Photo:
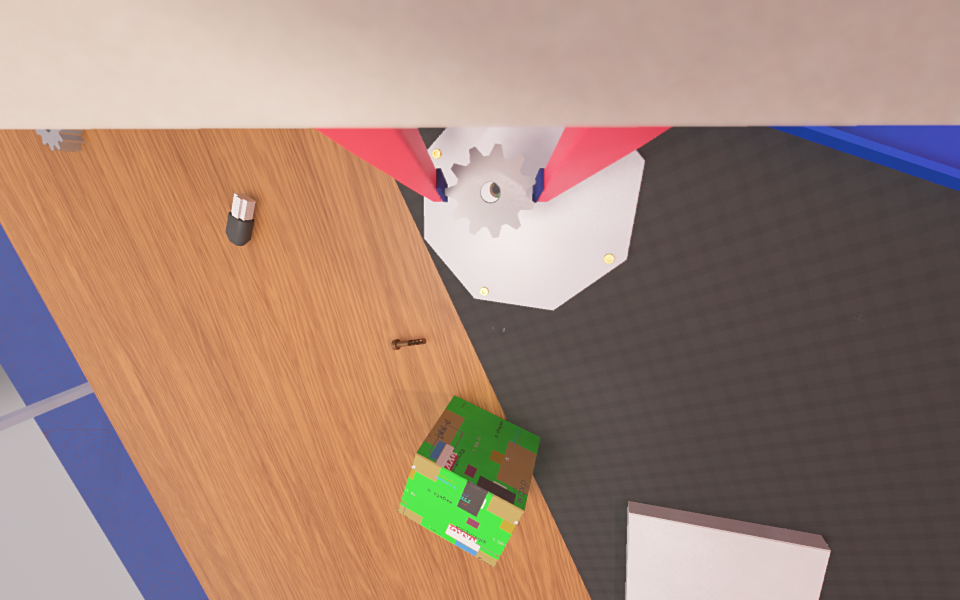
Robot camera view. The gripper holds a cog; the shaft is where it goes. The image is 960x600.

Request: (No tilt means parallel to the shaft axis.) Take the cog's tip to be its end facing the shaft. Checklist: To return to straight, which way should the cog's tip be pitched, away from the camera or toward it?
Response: The tip should be pitched 16° toward the camera.
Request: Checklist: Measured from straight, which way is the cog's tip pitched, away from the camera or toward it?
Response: The tip is pitched 16° away from the camera.
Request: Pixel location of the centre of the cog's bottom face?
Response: (490, 192)
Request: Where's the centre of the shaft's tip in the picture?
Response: (496, 189)
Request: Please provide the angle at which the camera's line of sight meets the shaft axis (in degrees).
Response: 15 deg
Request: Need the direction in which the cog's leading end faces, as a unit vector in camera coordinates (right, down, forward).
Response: [0.03, -0.29, 0.96]
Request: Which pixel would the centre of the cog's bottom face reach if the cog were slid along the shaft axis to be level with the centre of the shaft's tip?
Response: (495, 191)
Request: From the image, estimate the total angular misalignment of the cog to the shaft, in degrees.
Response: 16 deg
